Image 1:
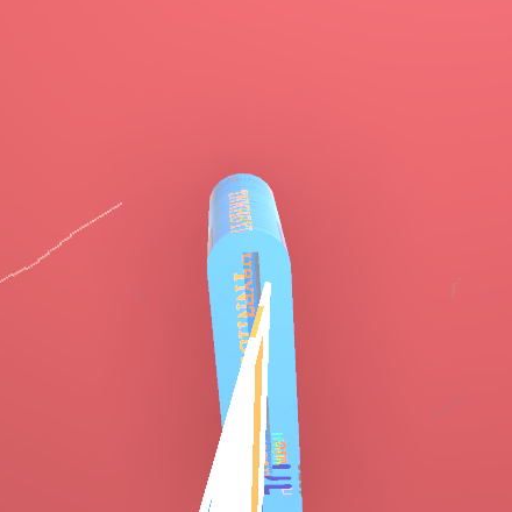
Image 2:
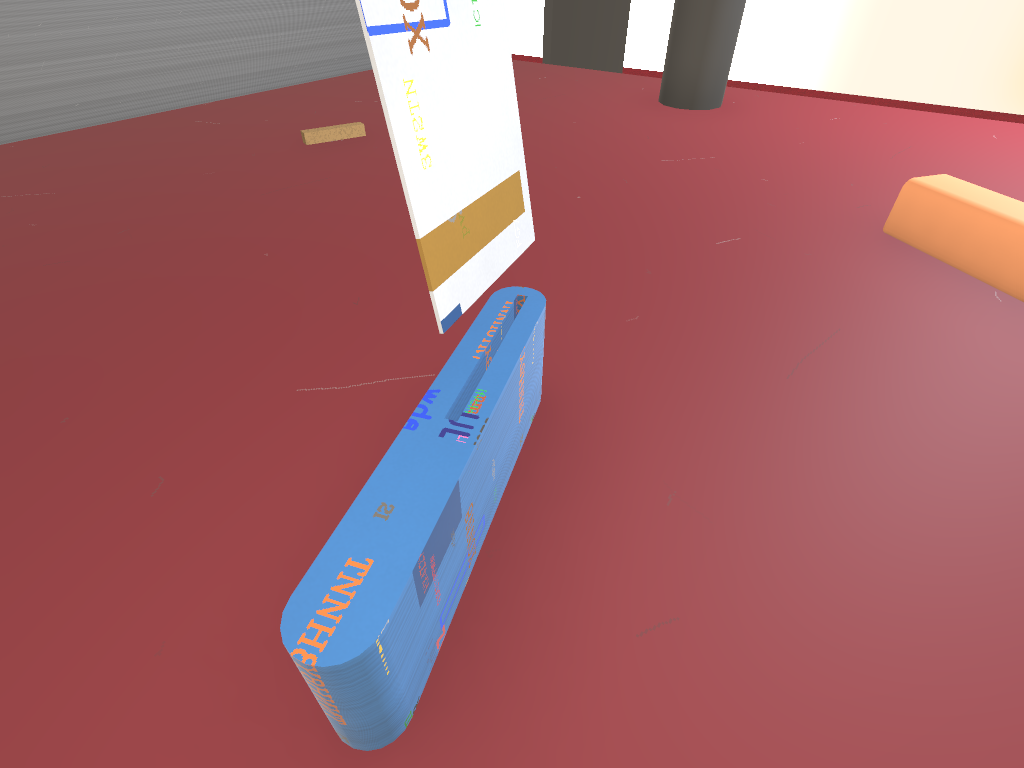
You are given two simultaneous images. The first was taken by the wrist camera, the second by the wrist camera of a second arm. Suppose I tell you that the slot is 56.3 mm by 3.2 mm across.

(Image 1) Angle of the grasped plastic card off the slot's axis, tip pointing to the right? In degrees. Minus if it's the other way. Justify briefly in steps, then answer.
Tip at (263, 415)
20 mm back along its center line: (248, 491)
If it were straight, that would be at (272, 499)
The difference has a component of 23.1 px to the left
At about 6.46 px/mm, that's 23.1 / 6.46 = 3.6 mm
Its rear end leans asin(3.6 / 20) = 10° that way, so its tip points to the right
=> 10
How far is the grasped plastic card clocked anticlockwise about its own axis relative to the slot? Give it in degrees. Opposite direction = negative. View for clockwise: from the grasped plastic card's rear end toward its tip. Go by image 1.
-5
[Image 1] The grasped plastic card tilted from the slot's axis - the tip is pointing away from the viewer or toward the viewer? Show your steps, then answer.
If it were straight, the grasped plastic card would be seen about 39° from end-on
It's seen about 36° from end-on
Its rear end leans 39 - 36 = 3° toward the viewer, so its tip points away from the viewer
=> Away
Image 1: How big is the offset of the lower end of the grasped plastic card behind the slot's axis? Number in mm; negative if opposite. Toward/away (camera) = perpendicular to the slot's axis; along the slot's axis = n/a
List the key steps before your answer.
Image 1: tip at (263, 415), slot at (258, 371)
Image 2: tip at (494, 280), slot at (492, 348)
Let g be the gap along the axis, d the offset away from image 1's camera, and s the offset to the right in image 1
s ≈ 0.1 mm
In image 1 it looks 7.8 mm out along the axis: 0.57 g + 0.82 d = 7.8
In image 2 it looks 16.4 mm out along the axis: 0.81 g - 0.56 d - 0.18 s = 16.4
Solving: g = 18.1 mm, d = -3.1 mm
=> -3.1
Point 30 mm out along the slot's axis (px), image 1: (269, 476)
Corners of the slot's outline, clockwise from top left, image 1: (242, 252), (258, 251), (272, 475), (258, 475)
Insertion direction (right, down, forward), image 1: [0.10, -0.34, 0.94]
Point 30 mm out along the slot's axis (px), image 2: (489, 239)
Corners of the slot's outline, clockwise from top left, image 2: (517, 294), (527, 296), (457, 421), (444, 418)
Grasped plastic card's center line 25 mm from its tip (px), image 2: (475, 172)
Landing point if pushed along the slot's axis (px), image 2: (496, 341)
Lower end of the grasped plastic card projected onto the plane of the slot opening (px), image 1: (257, 359)
